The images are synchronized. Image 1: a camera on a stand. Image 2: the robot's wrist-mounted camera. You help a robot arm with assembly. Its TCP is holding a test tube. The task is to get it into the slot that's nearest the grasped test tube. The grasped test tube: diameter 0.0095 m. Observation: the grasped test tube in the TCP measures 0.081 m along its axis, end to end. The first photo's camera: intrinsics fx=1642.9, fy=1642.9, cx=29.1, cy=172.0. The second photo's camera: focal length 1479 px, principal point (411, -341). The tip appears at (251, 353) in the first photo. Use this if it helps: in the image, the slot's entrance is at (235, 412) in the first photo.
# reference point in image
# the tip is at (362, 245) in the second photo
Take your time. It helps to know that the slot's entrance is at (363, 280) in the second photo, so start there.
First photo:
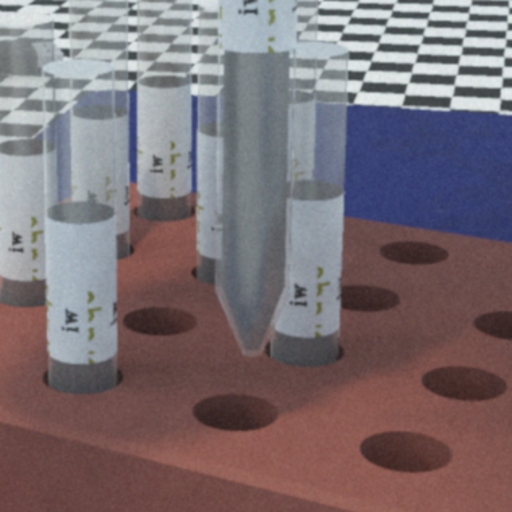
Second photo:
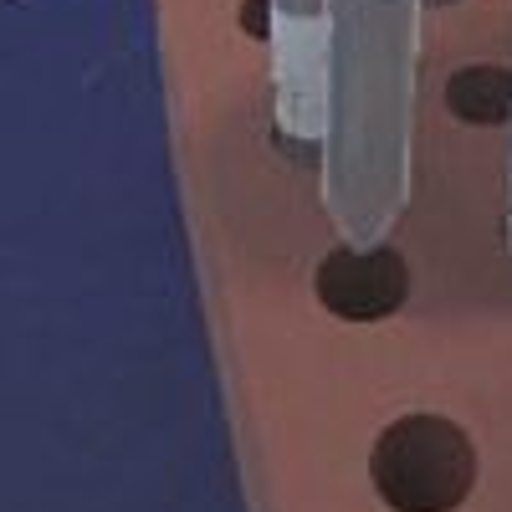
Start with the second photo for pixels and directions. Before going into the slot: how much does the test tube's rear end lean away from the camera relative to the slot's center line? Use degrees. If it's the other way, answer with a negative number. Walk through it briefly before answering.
Tip at (362, 245)
30 mm back along its center line: (370, 39)
If it were straight, that would be at (357, 47)
The difference has a component of 8.0 px away from the camera
At about 6.95 px/mm, that's 8.0 / 6.95 = 1.2 mm
Its rear end leans asin(1.2 / 30) = 2° that way, so its tip points towards the camera
Final answer: 2
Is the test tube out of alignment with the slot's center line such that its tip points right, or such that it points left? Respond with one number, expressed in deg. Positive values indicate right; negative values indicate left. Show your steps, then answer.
Tip at (362, 245)
30 mm back along its center line: (370, 39)
If it were straight, that would be at (357, 47)
The difference has a component of 13.4 px right
At about 9.72 px/mm, that's 13.4 / 9.72 = 1.4 mm
Its rear end leans asin(1.4 / 30) = 3° that way, so its tip points left
Final answer: -3
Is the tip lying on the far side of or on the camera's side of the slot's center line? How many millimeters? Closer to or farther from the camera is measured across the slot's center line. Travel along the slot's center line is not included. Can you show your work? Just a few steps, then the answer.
The second photo: tip at (362, 245), slot at (363, 280)
The first photo: tip at (251, 353), slot at (235, 412)
Let g be the gap along the axis, d the offset away from the second photo's camera, and s the offset to the right in the second photo
s ≈ -0.1 mm
In the second photo it looks 3.6 mm out along the axis: 0.62 g + 0.79 d = 3.6
In the first photo it looks 7.6 mm out along the axis: 0.9 g + 0.27 d + 0.33 s = 7.6
Solving: g = 9.3 mm, d = -2.7 mm
Final answer: Camera's side, 2.7 mm
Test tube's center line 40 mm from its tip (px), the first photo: (256, 48)
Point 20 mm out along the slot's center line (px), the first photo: (237, 270)
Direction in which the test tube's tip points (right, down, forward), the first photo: [0.02, 0.97, 0.24]
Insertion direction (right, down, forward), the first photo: [0.02, 0.96, 0.29]
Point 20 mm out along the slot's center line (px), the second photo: (360, 159)
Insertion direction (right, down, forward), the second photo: [0.00, 0.87, 0.49]
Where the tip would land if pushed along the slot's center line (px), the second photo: (363, 299)
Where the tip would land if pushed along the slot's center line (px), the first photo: (250, 418)
